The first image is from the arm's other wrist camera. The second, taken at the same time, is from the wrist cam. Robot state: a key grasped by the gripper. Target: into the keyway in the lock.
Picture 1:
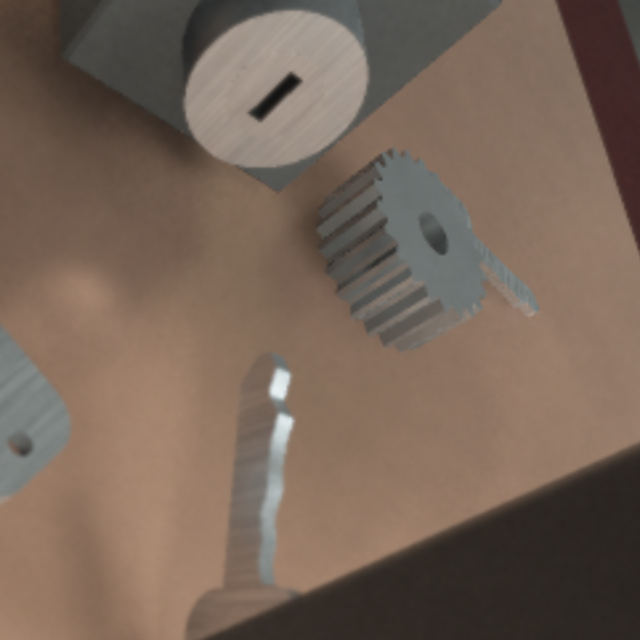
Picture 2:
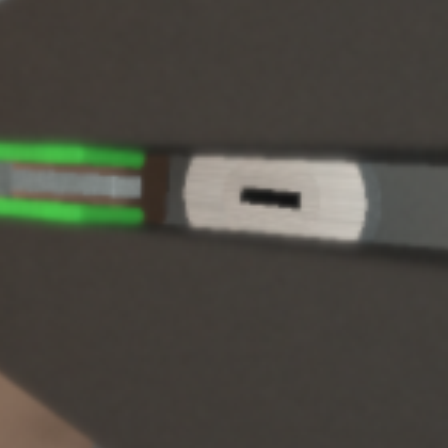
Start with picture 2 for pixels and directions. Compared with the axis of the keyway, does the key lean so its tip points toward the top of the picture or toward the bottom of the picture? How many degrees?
0.6 degrees down

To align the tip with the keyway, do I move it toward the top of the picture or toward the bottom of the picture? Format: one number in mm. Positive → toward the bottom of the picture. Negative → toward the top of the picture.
0.6

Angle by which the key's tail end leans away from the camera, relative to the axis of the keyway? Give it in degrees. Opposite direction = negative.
12.9

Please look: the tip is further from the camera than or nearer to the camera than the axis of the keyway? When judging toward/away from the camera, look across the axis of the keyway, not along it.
further

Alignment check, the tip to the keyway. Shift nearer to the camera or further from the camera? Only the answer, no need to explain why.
nearer
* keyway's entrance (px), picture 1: (274, 97)
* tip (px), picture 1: (270, 356)
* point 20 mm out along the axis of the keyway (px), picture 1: (285, 203)
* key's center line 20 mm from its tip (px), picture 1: (258, 493)
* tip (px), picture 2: (131, 187)
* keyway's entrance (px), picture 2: (270, 197)
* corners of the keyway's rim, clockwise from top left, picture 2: (241, 186), (301, 192), (300, 209), (240, 203)
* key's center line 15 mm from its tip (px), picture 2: (60, 182)
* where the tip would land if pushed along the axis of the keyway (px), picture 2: (236, 192)
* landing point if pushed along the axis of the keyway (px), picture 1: (249, 119)
